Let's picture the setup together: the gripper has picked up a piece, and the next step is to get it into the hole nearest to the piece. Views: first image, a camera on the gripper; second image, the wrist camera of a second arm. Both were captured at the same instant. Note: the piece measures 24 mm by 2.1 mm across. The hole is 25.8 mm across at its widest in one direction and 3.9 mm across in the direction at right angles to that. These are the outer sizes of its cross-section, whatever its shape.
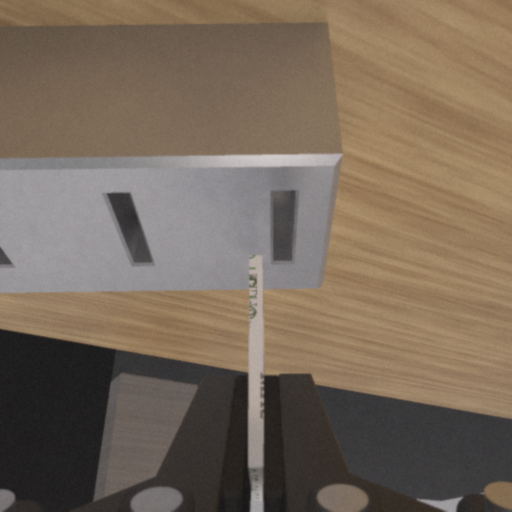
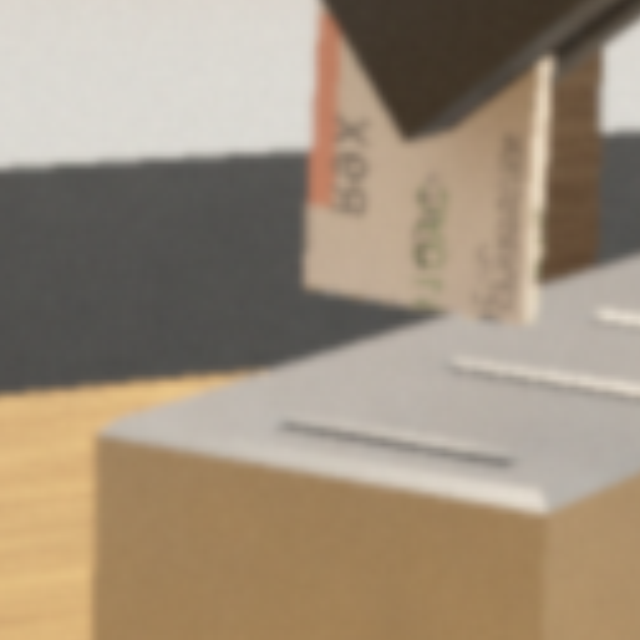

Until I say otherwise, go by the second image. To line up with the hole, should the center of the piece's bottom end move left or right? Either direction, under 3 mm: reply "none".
none
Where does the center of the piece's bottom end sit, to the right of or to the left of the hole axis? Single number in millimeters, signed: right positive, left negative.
1.9
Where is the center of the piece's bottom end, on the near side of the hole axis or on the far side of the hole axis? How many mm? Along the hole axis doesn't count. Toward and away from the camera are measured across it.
4.7 mm to the far side
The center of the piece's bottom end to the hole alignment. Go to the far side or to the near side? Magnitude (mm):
4.7 mm to the near side
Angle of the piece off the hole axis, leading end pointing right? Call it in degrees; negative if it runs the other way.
-1
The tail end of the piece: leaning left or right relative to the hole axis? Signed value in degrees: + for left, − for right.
-1
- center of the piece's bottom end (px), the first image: [257, 288]
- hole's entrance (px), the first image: [283, 230]
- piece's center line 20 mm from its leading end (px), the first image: [257, 402]
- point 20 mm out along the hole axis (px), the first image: [286, 331]
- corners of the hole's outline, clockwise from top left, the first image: [273, 192], [296, 192], [292, 262], [273, 263]
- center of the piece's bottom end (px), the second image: [418, 305]
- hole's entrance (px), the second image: [393, 439]
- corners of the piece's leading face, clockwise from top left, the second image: [304, 287], [317, 283], [536, 323], [524, 327]
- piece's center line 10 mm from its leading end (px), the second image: [424, 198]
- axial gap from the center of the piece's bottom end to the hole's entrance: 11.5 mm
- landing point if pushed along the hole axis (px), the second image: [415, 427]
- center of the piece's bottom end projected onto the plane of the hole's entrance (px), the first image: [257, 233]
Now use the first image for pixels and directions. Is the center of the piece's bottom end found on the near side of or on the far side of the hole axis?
far side
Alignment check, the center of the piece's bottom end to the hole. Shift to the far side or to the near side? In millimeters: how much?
0.9 mm to the near side
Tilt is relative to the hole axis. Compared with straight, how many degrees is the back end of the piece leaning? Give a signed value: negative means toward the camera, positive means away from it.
-2°
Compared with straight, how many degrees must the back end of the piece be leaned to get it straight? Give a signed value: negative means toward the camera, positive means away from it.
+2°
